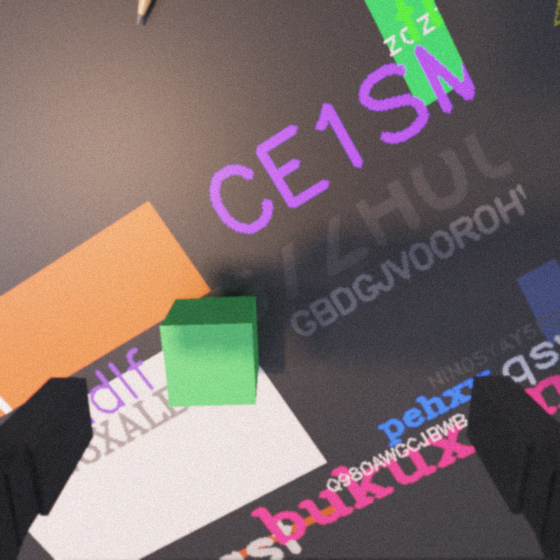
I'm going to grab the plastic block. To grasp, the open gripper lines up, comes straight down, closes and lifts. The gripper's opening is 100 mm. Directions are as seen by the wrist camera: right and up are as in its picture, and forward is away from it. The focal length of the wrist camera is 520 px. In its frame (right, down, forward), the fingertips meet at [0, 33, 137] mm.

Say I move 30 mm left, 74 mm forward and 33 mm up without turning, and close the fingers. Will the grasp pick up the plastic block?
No
